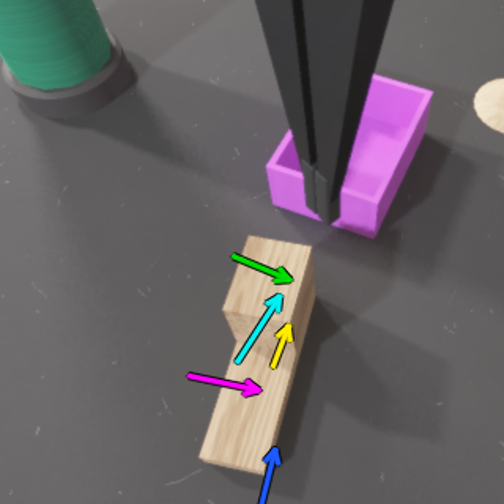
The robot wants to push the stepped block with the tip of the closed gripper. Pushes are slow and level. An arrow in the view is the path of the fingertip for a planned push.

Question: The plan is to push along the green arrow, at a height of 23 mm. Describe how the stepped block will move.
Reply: It slides, and turns clockwise by about 25° (seen from above).
